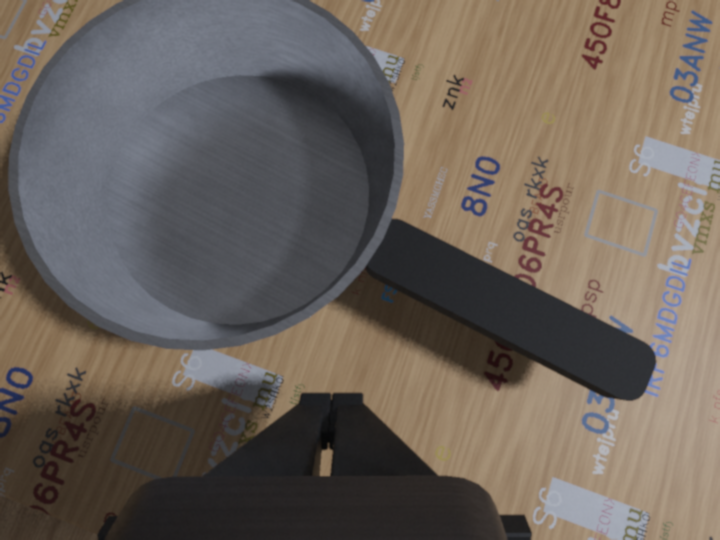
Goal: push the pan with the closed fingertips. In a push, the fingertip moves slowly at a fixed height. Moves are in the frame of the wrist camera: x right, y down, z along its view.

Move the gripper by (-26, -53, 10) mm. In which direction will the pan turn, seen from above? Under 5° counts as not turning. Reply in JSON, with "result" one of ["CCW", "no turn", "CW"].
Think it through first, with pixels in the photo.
The push goes from (332, 400) to (263, 248).
In the photo, it goes mostly up.
The center of mass is at (244, 189). Projected to the push's height, it's at (226, 163).
The push's line passes through the center of mass.
Pushing up, through the center of mass, slides it with almost no turn.
Answer: {"result": "no turn"}

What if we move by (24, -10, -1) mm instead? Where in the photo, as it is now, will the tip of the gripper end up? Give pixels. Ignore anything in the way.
(401, 372)

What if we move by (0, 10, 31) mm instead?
(336, 405)

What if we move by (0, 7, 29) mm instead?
(336, 397)
